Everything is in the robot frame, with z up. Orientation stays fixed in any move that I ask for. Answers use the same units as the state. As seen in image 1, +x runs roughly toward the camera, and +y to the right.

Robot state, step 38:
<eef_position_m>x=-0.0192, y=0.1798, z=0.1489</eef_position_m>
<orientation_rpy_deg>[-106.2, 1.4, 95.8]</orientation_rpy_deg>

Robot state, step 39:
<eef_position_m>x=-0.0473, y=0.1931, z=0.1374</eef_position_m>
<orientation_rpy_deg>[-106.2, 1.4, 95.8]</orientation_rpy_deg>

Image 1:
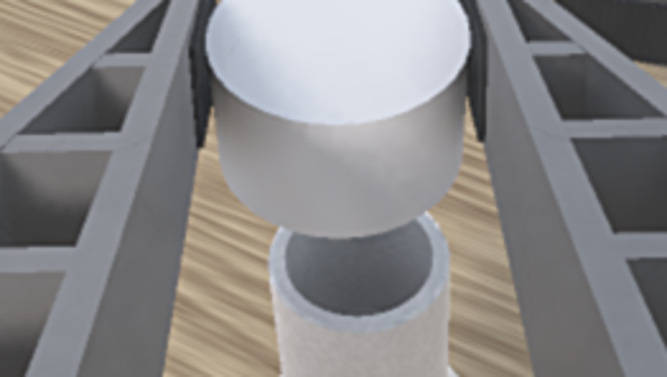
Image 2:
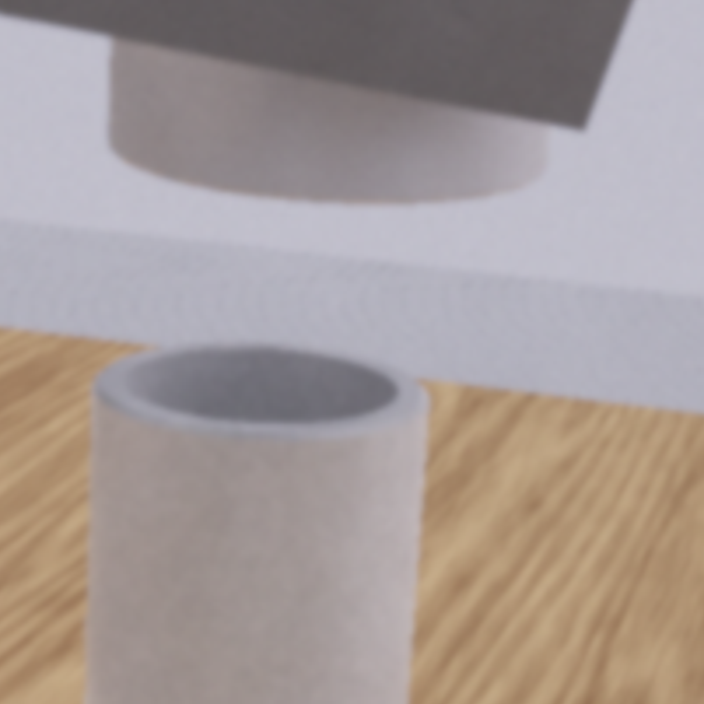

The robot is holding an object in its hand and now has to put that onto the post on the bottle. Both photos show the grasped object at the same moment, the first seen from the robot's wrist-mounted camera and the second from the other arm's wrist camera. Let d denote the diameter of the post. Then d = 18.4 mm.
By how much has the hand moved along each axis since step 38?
x=-0.0281, y=0.0133, z=-0.0115
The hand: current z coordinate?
0.1374 m
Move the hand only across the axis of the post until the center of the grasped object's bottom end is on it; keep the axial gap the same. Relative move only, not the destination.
x=0.0032, y=0.0015, z=0.0000
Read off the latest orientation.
[-106.2, 1.4, 95.8]
